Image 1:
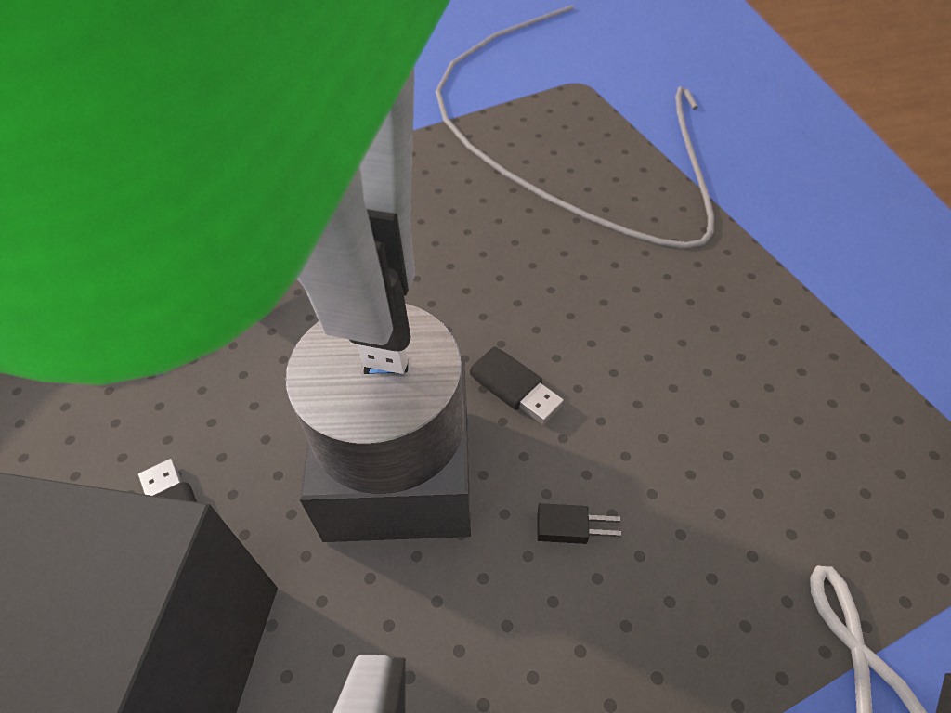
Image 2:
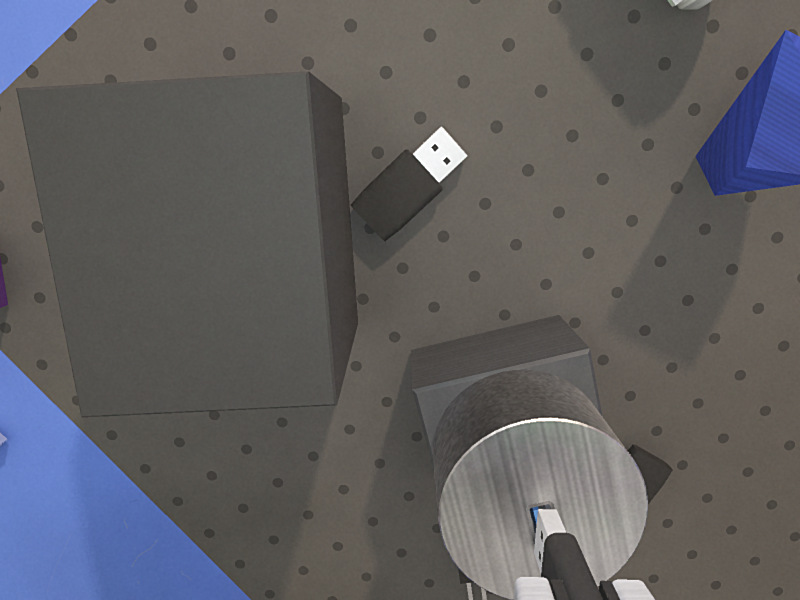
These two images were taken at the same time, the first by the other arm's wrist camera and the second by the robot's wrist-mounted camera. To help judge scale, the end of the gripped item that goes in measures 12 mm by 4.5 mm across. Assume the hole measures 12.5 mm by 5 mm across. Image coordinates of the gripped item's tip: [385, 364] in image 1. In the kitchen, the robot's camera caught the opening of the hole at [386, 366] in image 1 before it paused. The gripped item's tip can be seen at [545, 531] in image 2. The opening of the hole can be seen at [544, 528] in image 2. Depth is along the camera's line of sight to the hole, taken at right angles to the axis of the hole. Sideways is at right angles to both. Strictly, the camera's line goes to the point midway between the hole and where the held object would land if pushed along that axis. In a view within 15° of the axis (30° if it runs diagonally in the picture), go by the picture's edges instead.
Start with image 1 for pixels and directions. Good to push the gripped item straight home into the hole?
No. Twist the gripped item 16° counterclockwise, as seen from its back end. Then slide it straight in.
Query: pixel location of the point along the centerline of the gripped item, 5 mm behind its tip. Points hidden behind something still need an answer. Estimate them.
[383, 353]
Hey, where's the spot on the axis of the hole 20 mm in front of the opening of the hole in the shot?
[376, 321]
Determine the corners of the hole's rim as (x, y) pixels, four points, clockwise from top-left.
[364, 360], [408, 358], [407, 372], [363, 374]
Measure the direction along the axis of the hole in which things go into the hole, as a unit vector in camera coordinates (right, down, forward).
[0.02, 0.59, 0.80]
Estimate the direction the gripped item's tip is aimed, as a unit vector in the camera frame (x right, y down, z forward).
[0.02, 0.59, 0.80]
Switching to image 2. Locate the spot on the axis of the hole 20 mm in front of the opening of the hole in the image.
[566, 587]
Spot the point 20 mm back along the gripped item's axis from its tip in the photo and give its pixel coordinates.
[567, 590]
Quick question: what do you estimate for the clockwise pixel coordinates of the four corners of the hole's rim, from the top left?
[529, 508], [549, 503], [559, 548], [539, 552]
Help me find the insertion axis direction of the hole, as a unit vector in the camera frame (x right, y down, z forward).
[0.01, -0.25, 0.97]
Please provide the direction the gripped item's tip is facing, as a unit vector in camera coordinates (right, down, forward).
[0.01, -0.24, 0.97]
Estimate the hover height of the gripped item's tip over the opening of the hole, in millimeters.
1 mm
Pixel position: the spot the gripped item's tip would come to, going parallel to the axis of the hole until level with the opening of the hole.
[544, 528]
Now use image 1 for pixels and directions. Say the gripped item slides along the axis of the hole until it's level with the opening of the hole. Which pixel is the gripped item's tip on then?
[386, 366]
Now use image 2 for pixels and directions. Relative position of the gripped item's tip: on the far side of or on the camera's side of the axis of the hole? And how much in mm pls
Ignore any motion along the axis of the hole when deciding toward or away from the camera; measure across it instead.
0 mm
